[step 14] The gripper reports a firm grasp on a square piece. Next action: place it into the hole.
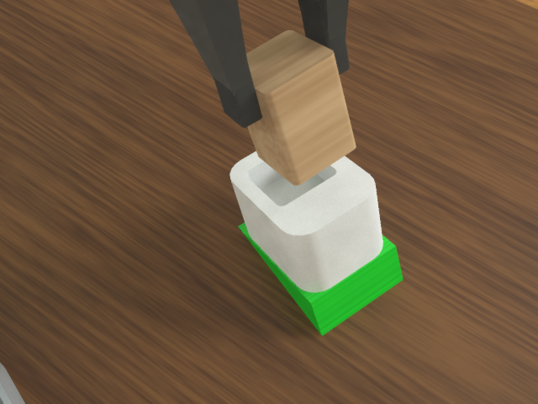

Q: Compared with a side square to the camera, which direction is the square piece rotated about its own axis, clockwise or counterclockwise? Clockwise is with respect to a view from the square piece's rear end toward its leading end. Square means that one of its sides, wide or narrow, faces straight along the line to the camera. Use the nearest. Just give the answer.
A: counterclockwise
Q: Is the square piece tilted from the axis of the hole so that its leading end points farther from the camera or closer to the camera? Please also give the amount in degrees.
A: closer, 2 deg
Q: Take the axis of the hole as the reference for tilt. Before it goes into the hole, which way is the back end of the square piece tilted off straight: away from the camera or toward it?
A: The back end is tilted 2° away from the camera.
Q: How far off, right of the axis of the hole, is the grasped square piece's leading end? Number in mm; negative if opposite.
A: +8.7
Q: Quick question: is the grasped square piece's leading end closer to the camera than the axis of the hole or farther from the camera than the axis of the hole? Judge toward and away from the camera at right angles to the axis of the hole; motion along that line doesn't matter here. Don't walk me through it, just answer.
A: closer
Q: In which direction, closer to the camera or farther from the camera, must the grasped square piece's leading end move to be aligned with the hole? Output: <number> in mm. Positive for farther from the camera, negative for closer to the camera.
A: +15.8
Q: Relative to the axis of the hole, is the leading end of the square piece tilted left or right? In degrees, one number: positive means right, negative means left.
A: +4
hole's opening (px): [290, 172]
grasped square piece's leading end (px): [305, 150]
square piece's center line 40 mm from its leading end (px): [280, 68]
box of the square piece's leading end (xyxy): [255, 117, 358, 187]
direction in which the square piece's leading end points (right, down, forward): [0.27, 0.71, 0.65]
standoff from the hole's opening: 23.1 mm
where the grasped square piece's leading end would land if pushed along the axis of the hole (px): [314, 191]
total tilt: 4 deg
